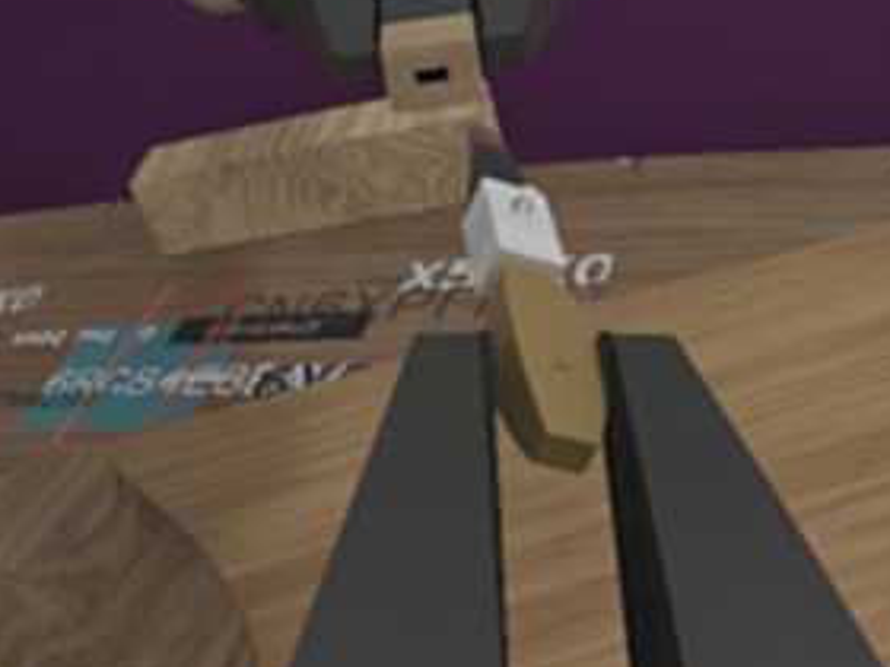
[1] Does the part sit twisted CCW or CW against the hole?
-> It sits twisted 28° CW.
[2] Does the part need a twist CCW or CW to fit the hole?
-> It needs a 28° twist CCW.
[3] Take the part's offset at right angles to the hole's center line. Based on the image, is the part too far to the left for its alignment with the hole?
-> No
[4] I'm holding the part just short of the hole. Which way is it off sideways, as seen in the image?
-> Right.
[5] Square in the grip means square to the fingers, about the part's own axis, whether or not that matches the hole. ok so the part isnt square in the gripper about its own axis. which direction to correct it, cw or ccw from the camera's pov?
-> ccw
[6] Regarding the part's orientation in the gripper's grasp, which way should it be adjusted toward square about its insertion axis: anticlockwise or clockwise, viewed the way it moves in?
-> Anticlockwise
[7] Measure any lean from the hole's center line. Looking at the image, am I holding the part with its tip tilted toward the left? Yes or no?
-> Yes
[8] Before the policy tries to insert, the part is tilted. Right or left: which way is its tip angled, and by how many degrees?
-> Left, 4 degrees
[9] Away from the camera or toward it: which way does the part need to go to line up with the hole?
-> toward
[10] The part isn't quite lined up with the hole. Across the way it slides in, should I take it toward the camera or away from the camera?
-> toward
